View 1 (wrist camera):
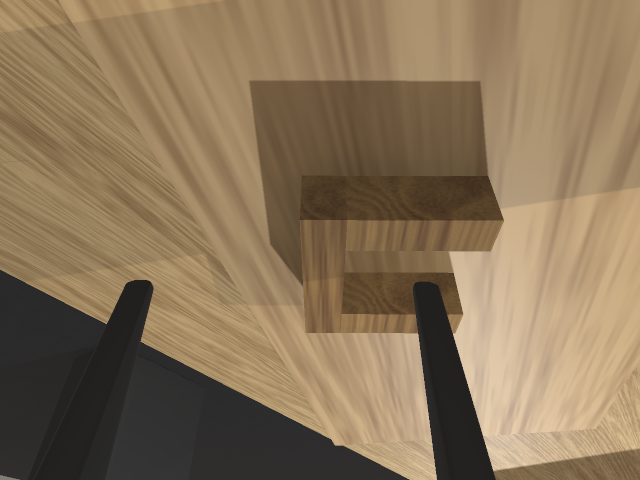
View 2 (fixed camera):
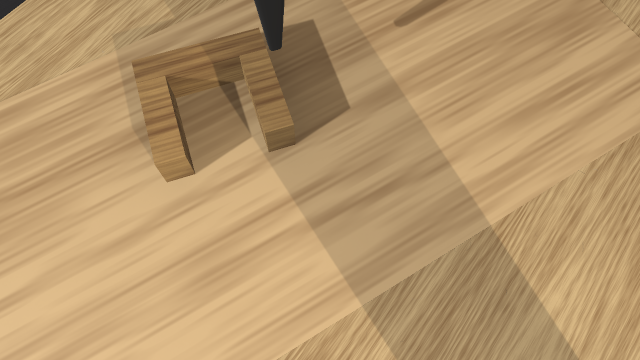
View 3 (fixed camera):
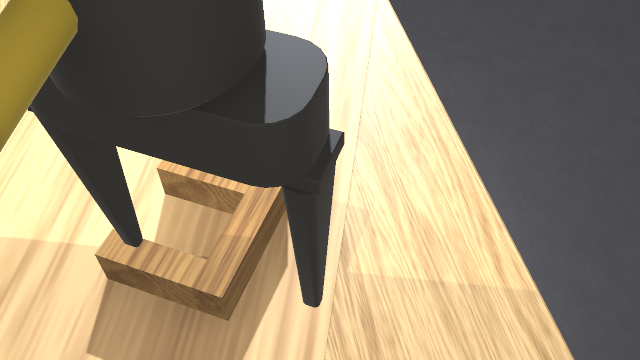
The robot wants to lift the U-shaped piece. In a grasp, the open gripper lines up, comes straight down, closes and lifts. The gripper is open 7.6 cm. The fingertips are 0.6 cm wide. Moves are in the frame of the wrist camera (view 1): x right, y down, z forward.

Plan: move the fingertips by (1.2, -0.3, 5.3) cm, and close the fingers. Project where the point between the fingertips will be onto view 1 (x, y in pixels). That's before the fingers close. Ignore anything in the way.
(323, 265)

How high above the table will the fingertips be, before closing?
1.2 cm

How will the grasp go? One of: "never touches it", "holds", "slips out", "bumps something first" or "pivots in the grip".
holds
